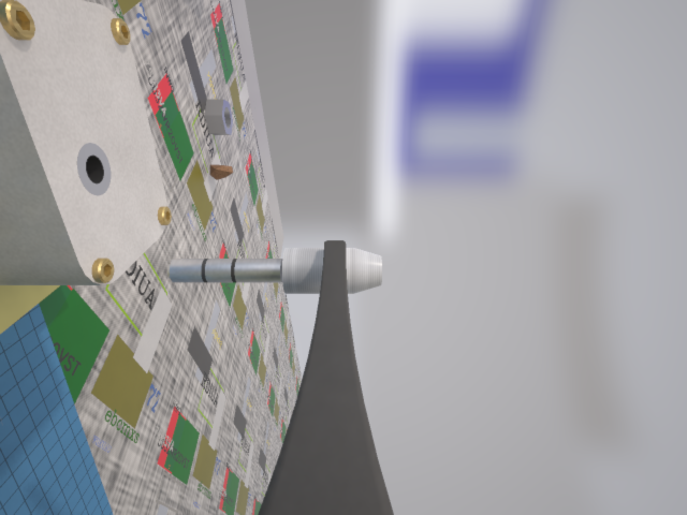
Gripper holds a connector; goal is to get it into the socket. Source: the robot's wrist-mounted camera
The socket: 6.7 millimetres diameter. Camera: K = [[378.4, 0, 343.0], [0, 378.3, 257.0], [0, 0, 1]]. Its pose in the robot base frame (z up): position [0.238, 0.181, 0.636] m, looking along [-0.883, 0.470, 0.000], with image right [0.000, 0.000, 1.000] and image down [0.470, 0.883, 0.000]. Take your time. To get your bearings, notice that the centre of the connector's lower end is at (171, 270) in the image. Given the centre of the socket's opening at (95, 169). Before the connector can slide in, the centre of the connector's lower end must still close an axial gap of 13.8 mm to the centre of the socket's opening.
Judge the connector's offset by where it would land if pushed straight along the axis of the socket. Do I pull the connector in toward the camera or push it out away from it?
Pull it in toward the camera, 7 mm.

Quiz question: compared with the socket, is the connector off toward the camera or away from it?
Away from it

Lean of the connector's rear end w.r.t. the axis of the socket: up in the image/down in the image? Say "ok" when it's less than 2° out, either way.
ok

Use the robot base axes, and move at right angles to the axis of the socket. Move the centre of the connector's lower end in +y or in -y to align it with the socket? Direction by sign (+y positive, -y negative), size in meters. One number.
-0.026

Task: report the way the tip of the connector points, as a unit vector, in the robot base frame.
[0.00, 0.00, -1.00]

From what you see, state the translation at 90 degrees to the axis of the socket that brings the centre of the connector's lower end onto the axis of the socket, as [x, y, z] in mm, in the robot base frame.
[-3.2, -25.8, 0.0]
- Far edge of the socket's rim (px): (103, 171)
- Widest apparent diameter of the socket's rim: 29 px
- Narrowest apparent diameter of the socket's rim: 18 px
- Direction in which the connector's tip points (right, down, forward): [-1.00, 0.00, 0.00]
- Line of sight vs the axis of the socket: 57°
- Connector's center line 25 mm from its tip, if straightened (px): (266, 270)
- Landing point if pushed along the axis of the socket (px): (118, 270)
